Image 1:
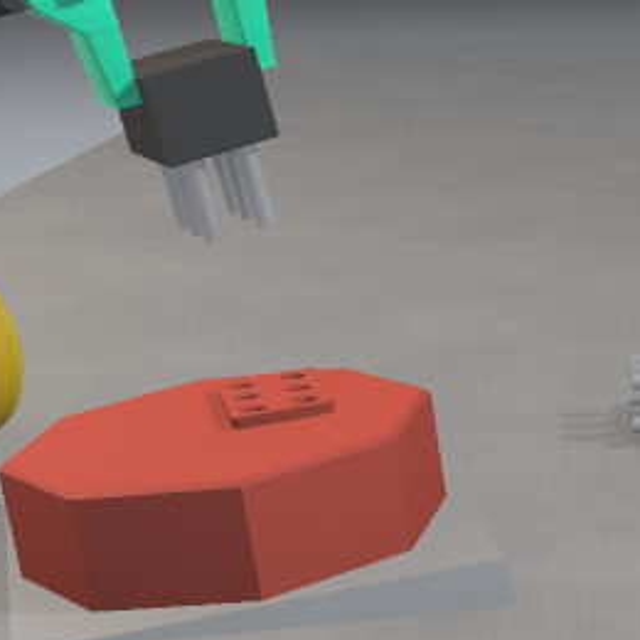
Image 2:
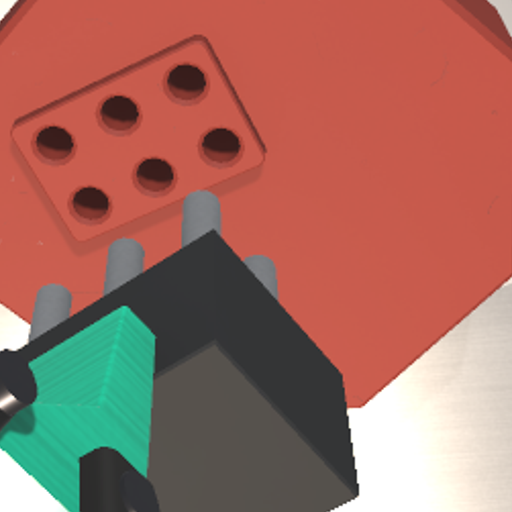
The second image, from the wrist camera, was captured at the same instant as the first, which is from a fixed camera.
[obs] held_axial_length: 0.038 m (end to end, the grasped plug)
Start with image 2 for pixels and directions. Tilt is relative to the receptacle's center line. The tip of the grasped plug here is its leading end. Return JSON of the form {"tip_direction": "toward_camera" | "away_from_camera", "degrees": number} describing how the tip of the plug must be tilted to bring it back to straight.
{"tip_direction": "away_from_camera", "degrees": 5}

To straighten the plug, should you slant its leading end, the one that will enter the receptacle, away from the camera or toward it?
away

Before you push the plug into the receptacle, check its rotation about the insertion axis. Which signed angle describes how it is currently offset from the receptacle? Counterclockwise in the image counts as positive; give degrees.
+9°

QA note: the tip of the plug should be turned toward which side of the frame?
Right

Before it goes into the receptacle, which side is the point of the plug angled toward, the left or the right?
It's angled toward the left.

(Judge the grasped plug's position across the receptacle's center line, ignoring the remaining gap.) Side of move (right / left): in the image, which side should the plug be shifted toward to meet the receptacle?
Left

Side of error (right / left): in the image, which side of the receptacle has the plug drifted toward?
Right

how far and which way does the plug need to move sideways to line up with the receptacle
7 mm left
